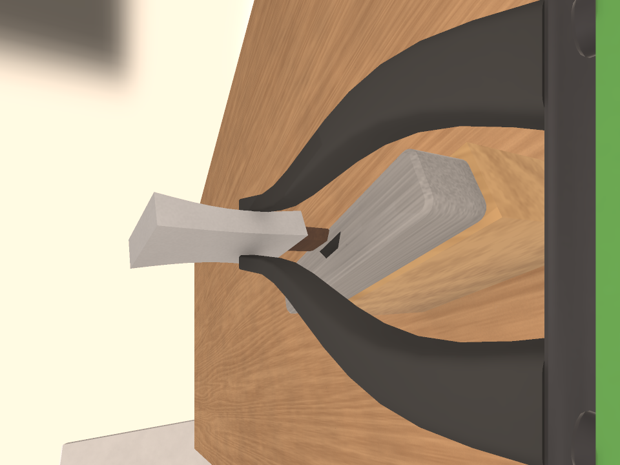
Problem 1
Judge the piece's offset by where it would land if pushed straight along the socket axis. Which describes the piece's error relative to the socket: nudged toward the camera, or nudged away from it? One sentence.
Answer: It's nudged toward the camera.
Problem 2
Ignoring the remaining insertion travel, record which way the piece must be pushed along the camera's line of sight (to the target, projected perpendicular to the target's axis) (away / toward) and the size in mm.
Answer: Away, 4.7 mm
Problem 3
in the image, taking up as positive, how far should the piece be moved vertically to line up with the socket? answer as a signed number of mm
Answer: -2.0 mm
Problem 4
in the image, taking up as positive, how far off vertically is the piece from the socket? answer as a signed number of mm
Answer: +2.0 mm
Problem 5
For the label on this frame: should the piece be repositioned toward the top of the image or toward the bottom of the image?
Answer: Bottom
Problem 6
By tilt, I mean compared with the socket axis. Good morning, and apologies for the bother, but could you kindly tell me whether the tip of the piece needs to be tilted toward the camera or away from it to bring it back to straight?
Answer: Toward
